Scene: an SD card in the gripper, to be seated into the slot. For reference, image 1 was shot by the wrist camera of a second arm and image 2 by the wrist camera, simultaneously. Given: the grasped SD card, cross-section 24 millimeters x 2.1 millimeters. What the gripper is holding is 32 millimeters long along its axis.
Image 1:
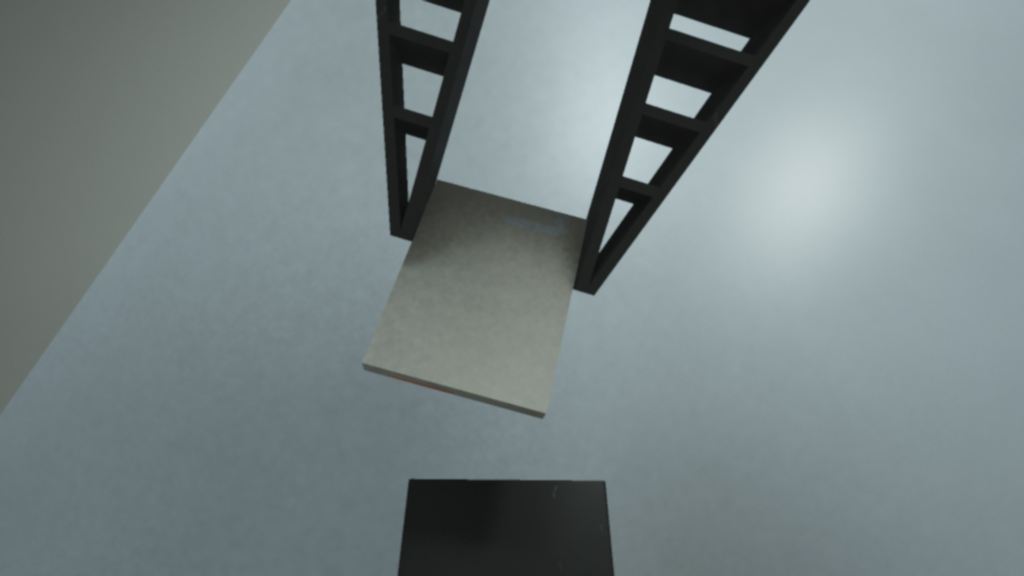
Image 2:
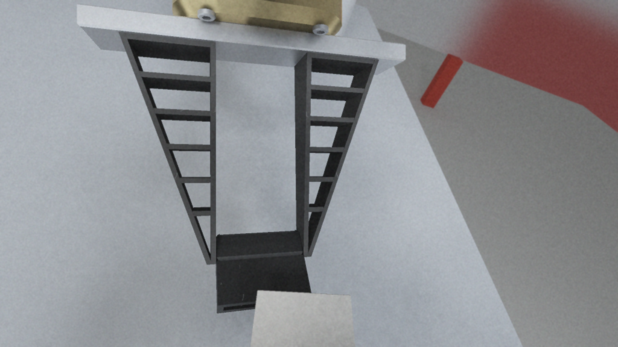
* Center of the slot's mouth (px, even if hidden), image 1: (507, 487)
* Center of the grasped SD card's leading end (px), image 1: (453, 392)
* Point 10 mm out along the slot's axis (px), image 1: (507, 423)
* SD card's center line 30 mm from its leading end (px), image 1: (508, 212)
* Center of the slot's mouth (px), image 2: (265, 304)
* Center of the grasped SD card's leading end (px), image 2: (304, 294)
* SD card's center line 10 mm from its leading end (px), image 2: (303, 333)
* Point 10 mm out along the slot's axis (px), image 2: (269, 338)
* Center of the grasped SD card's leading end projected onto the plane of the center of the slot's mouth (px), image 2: (300, 274)
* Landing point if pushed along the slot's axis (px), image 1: (449, 433)

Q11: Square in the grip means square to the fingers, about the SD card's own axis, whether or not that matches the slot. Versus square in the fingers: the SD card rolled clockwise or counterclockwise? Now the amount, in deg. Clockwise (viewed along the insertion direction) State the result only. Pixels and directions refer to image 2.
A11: Clockwise, 4.2 degrees

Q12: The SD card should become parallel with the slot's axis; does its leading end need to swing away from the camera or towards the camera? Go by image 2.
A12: Towards

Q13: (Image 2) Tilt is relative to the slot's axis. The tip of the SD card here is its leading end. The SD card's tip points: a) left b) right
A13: b

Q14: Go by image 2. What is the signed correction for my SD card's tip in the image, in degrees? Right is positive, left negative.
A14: -11.5°

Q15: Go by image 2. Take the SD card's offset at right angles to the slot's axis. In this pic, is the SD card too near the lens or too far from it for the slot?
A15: Too near

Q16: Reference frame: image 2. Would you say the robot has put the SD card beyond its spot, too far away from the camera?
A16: No

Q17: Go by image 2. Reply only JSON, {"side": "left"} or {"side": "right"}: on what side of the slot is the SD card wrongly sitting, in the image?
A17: {"side": "right"}

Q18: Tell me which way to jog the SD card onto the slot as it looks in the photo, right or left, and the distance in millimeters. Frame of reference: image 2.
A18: Left, 11.1 millimeters

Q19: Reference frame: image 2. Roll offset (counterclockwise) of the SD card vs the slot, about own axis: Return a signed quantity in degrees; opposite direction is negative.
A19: 7.2

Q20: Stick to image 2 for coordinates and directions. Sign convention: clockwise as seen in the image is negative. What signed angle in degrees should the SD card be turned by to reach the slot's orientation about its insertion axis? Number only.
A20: -7.2

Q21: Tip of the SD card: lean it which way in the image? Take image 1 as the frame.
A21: Right

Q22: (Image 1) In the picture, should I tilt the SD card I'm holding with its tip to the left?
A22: No
